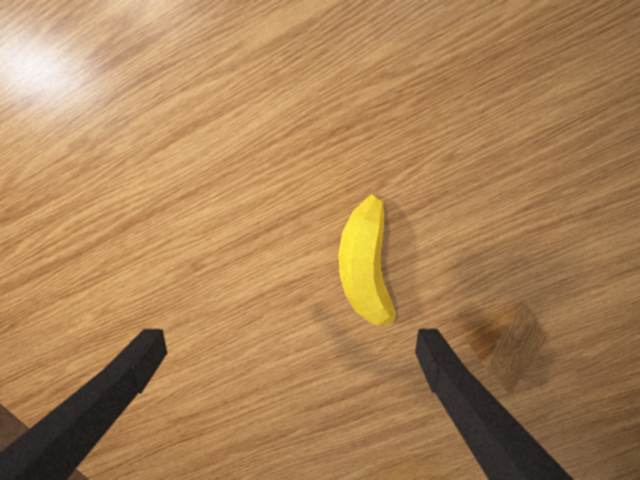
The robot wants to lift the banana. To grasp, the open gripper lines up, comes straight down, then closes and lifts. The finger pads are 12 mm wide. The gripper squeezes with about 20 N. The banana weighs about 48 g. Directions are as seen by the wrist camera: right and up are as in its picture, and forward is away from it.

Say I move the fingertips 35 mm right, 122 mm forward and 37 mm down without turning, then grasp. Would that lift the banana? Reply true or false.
false
